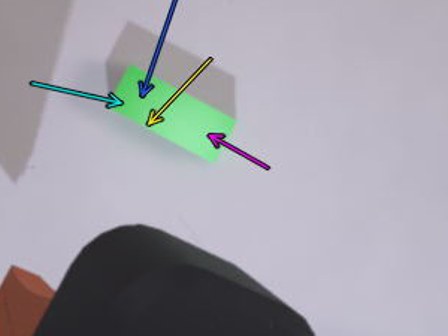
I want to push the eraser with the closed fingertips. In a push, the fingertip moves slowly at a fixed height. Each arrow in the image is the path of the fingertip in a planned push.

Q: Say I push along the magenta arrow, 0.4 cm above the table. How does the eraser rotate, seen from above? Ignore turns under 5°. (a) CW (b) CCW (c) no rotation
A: c
